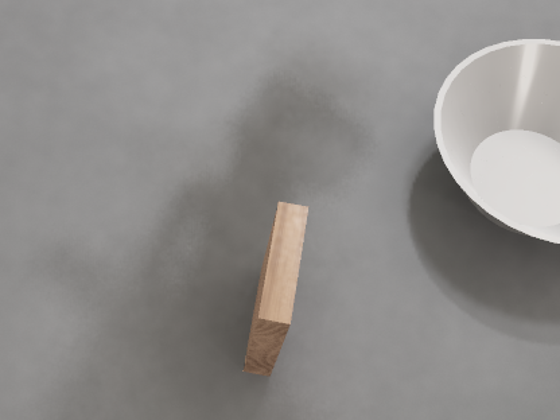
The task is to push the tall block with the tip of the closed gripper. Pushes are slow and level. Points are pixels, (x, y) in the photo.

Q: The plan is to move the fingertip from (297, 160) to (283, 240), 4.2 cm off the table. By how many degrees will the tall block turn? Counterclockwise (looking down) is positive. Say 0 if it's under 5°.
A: 0
